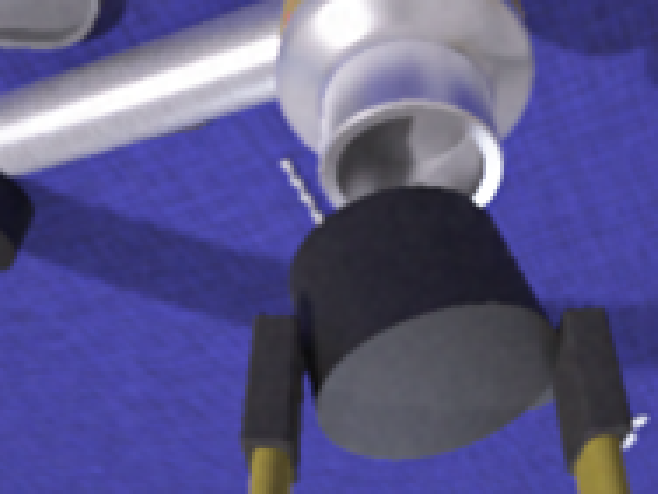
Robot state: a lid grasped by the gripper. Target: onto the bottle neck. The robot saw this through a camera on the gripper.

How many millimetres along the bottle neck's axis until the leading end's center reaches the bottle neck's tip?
13.4 mm
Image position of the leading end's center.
(396, 268)
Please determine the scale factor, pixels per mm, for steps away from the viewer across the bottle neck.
4.2
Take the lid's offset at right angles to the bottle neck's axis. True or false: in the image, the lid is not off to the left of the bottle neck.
False
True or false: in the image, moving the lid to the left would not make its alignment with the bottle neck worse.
False
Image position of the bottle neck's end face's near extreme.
(408, 105)
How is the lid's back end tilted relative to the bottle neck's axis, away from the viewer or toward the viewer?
toward
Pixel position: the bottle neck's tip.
(411, 174)
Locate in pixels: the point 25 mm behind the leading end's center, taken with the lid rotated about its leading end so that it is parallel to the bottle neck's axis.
(400, 393)
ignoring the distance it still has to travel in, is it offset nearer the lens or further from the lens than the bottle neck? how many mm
further from the lens, 9.4 mm
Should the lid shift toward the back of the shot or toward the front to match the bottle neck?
Toward the front
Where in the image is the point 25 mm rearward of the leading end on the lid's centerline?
(438, 380)
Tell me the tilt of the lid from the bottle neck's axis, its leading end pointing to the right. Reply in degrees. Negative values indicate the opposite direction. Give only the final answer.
-13.1
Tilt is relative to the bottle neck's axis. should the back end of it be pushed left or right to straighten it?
left
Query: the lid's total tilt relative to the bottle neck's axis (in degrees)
13.9°
